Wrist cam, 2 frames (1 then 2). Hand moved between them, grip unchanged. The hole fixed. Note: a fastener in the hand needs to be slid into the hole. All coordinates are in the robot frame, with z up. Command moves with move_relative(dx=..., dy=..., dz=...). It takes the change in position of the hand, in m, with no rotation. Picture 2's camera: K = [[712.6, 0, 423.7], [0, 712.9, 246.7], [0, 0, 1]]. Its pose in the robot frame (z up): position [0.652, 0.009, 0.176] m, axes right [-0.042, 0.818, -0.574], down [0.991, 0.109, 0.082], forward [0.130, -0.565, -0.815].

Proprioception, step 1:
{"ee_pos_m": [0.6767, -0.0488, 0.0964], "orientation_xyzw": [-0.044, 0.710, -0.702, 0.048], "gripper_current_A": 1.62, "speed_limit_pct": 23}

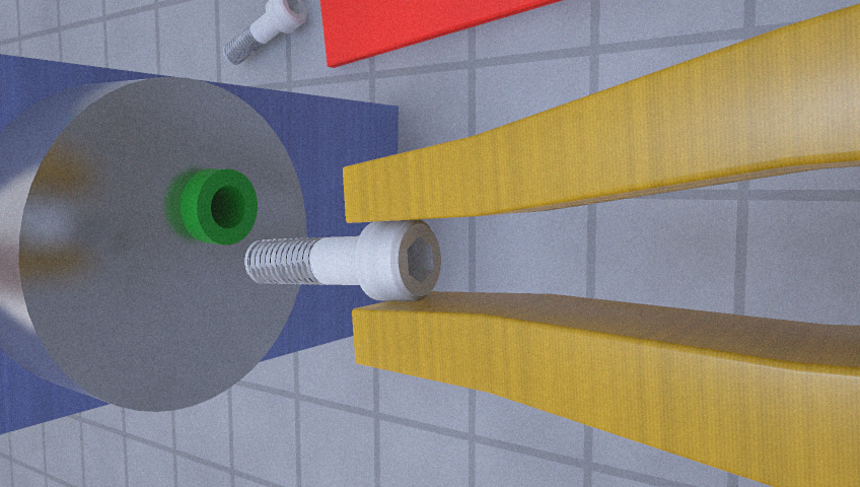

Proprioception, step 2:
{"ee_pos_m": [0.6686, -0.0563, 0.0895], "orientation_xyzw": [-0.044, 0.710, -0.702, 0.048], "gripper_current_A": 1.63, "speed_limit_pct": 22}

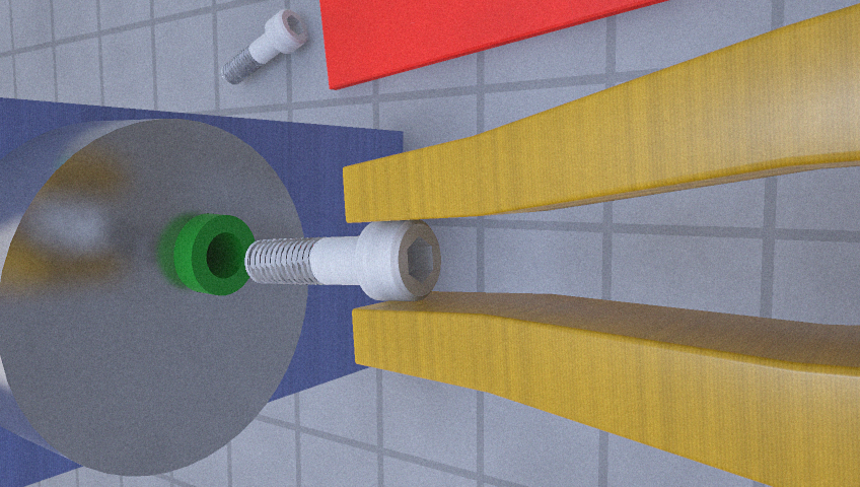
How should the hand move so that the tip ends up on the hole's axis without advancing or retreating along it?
move_relative(dx=-0.0002, dy=0.0000, dz=-0.0002)
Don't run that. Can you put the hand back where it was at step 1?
move_relative(dx=0.0081, dy=0.0075, dz=0.0069)
